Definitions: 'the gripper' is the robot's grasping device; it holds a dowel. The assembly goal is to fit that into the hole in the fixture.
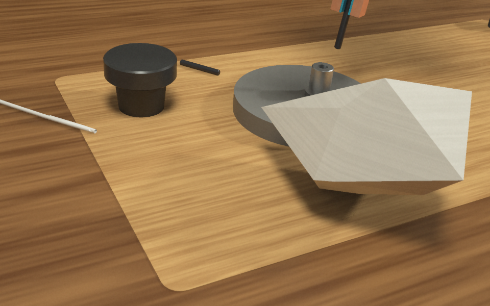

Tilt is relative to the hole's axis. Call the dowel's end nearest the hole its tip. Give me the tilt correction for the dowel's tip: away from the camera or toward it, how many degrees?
Away from the camera, 7°
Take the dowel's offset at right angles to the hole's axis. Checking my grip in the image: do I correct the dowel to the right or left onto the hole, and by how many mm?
Left, 7 mm
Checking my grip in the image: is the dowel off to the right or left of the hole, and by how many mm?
Right, 7 mm
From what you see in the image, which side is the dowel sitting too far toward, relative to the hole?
The right
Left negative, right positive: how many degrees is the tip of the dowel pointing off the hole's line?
-6°
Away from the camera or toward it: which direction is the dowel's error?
Away from the camera.
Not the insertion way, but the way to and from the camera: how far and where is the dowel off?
10 mm too far from the camera
